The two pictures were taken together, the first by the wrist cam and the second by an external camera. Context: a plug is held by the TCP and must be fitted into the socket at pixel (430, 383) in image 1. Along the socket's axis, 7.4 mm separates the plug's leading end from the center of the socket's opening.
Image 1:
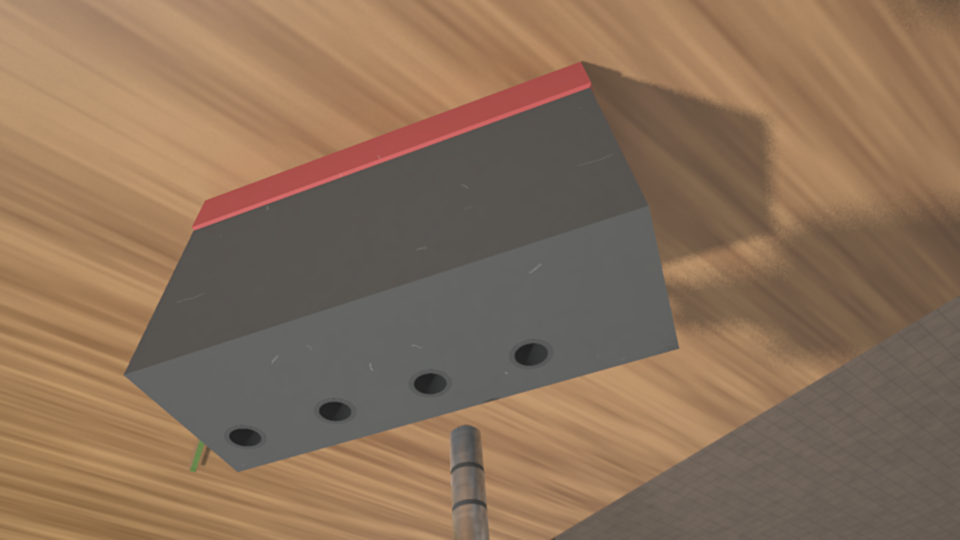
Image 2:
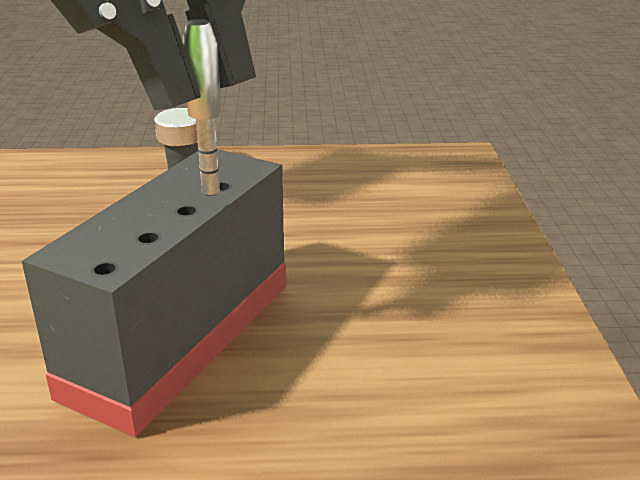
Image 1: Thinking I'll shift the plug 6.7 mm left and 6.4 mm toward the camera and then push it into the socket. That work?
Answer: Yes. It's already straight, so go ahead.
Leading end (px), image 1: [465, 431]
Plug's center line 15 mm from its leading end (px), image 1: [469, 500]
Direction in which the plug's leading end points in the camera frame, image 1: [-0.07, -0.64, 0.76]
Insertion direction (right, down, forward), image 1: [-0.07, -0.64, 0.76]
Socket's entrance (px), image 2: [186, 210]
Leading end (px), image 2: [211, 193]
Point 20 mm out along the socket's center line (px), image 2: [181, 160]
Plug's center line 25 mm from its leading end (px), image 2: [205, 127]
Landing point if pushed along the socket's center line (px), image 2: [212, 211]
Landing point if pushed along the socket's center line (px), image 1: [463, 401]
